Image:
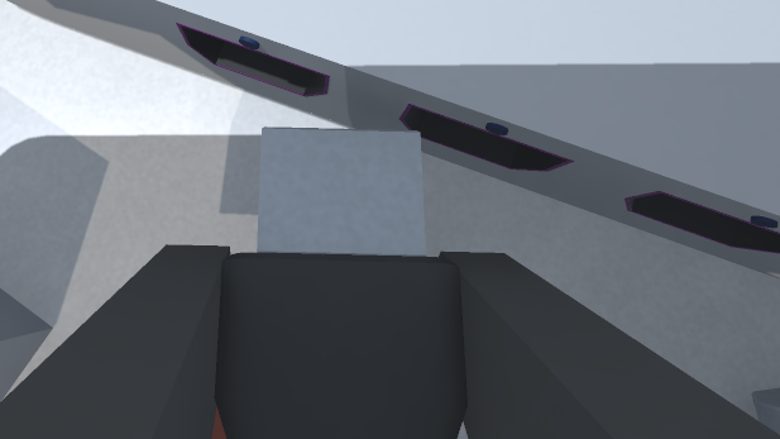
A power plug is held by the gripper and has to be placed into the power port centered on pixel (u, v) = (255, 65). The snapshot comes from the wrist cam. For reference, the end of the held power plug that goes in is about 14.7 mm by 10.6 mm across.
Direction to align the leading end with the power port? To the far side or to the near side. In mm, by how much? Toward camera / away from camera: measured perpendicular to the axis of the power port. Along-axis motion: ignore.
Far side, 2.7 mm
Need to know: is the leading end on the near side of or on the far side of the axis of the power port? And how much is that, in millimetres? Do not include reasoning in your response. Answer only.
Near side, 2.7 mm
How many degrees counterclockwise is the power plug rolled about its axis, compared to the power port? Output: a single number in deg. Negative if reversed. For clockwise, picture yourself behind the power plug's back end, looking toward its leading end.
0
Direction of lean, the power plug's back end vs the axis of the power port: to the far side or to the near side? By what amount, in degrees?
Near side, 9°
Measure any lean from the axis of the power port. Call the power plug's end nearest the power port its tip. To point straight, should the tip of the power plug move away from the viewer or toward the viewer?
toward
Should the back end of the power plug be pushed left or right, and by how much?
Left, 18°
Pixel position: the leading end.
(337, 144)
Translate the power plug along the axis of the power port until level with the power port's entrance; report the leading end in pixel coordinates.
(354, 95)
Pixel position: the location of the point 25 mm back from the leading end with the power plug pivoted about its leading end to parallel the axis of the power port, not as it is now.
(247, 396)
